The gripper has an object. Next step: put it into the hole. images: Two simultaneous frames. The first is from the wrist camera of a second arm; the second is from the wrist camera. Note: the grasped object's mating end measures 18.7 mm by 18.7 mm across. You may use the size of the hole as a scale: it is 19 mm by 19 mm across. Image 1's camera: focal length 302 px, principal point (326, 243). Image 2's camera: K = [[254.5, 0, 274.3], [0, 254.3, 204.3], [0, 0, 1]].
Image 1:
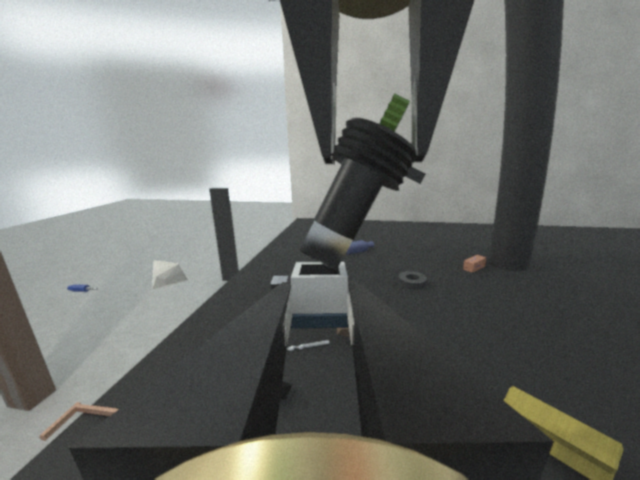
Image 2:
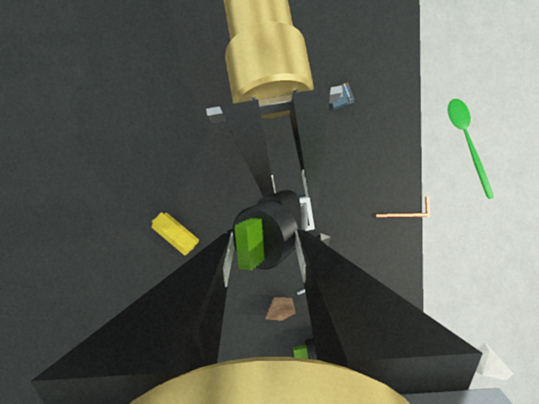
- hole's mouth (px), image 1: (319, 269)
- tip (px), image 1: (320, 258)
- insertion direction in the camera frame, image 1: [0.01, 0.98, 0.20]
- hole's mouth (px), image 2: (296, 216)
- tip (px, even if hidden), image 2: (296, 214)
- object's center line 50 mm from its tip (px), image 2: (266, 233)
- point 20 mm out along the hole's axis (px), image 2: (299, 219)
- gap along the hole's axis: 6.1 mm
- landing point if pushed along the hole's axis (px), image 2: (295, 213)
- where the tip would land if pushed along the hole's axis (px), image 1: (320, 270)
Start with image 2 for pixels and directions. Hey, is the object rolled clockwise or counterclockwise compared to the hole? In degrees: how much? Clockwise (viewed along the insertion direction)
clockwise, 7.5 degrees
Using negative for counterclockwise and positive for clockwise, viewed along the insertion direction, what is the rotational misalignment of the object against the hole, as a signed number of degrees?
+7.5°
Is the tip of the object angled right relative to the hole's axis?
yes
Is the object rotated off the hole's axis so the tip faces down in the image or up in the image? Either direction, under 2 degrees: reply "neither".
up
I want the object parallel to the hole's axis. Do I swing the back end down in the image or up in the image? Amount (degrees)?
up, 6.4 degrees
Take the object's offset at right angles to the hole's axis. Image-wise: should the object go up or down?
Down
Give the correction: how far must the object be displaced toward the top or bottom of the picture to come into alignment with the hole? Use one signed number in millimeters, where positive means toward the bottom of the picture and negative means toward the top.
+1.9 mm
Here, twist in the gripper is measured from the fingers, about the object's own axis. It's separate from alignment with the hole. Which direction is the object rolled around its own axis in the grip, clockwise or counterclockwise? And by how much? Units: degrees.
counterclockwise, 1.4 degrees
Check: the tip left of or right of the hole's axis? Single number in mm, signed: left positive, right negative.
0.7
